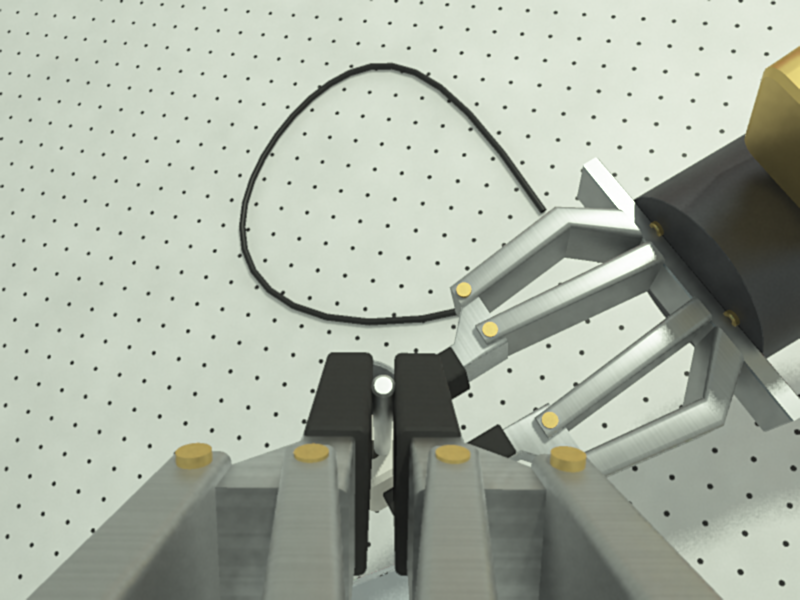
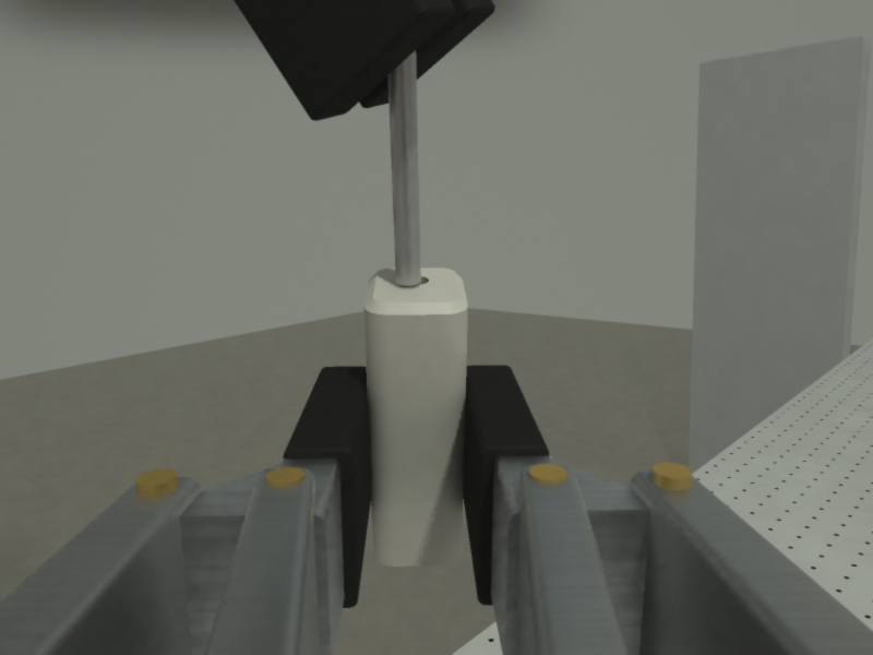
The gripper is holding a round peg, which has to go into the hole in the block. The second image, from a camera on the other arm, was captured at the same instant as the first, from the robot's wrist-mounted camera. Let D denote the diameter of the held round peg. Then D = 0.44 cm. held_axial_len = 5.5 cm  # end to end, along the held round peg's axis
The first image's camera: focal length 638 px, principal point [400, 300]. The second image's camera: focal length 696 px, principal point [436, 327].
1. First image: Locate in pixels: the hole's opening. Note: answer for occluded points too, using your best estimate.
[371, 449]
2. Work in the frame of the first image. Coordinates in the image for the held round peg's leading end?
[382, 447]
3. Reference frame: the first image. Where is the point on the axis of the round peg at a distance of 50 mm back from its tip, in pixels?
[383, 393]
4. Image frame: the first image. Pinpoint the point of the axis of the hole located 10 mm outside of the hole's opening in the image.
[368, 441]
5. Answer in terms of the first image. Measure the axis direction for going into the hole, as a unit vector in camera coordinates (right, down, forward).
[0.03, 0.41, 0.91]
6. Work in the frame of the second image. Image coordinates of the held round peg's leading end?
[408, 284]
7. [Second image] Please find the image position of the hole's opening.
[414, 280]
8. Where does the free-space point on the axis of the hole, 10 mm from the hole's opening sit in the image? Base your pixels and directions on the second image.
[414, 225]
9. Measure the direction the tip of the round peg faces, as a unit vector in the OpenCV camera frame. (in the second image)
[0.01, 0.90, 0.43]
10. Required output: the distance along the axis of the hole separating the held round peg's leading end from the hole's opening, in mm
0 mm
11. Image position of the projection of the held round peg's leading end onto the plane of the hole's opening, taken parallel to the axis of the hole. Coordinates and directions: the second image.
[408, 285]
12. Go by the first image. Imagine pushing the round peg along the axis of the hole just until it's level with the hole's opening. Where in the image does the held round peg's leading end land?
[382, 447]
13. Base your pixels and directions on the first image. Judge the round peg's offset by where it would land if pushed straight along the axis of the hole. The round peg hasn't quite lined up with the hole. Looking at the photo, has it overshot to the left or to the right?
It has overshot to the right.
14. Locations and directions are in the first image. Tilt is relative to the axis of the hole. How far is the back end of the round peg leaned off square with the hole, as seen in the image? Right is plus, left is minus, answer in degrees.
3°
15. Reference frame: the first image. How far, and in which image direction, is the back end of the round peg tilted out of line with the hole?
3° to the right
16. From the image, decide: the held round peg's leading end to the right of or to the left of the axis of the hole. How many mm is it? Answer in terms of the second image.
left, 1 mm
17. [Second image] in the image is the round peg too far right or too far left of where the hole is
too far left
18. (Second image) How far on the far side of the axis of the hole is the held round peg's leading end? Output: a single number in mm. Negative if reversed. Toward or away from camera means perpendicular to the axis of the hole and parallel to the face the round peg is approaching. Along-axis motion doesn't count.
-3
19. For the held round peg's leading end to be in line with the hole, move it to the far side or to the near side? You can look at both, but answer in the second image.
far side
